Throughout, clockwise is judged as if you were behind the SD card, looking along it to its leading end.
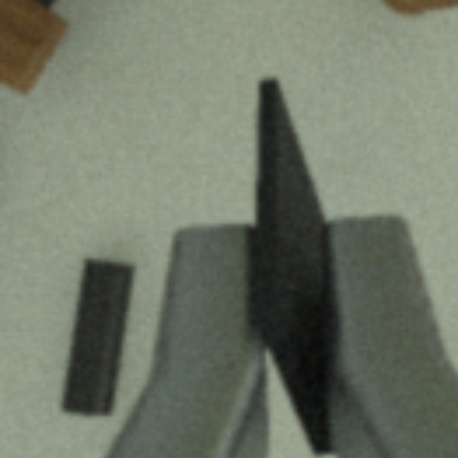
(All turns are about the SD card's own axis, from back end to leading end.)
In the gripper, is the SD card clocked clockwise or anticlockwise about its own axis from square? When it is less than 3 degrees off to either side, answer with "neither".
anticlockwise

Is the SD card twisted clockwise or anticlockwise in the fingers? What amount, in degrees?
13 degrees anticlockwise
